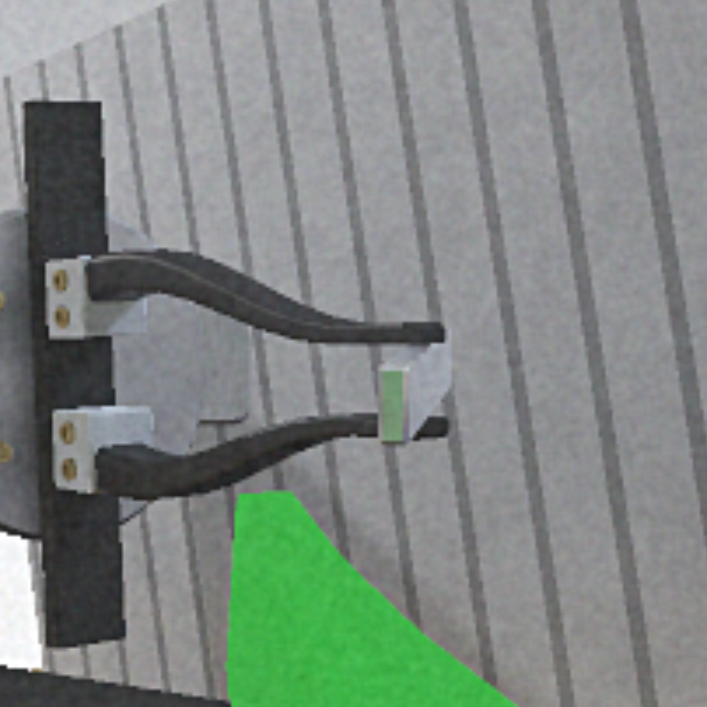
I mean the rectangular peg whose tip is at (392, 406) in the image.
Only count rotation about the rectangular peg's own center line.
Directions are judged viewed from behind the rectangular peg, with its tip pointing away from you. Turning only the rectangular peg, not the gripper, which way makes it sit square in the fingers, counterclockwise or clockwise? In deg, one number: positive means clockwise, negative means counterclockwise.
3.7

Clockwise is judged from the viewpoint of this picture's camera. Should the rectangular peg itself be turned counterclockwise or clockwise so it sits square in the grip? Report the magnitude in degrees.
3.7 degrees counterclockwise

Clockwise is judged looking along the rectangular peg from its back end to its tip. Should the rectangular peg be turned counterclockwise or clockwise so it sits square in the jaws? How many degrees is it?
3.7 degrees clockwise
